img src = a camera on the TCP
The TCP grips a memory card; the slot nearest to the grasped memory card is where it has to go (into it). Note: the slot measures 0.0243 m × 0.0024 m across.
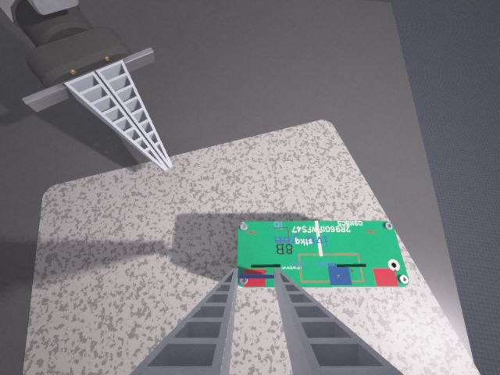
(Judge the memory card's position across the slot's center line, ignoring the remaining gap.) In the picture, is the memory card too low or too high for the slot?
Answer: It's too low in the picture.
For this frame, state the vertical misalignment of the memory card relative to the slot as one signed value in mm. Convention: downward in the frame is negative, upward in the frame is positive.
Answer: -8 mm
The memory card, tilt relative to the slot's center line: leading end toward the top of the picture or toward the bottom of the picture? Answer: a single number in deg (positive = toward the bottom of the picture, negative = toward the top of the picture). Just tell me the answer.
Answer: -3
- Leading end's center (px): (254, 275)
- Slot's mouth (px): (265, 265)
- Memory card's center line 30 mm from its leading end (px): (255, 276)
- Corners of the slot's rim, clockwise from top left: (250, 264), (280, 264), (280, 267), (250, 267)
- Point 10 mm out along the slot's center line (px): (266, 264)
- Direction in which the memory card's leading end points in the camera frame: [-0.02, 0.37, 0.93]
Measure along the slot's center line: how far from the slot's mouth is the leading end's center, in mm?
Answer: Unclear when looking along the axis: probably 0 to 20 mm. A look from the side would help.
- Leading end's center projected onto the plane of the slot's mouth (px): (254, 276)
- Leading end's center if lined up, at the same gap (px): (266, 265)
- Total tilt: 4°
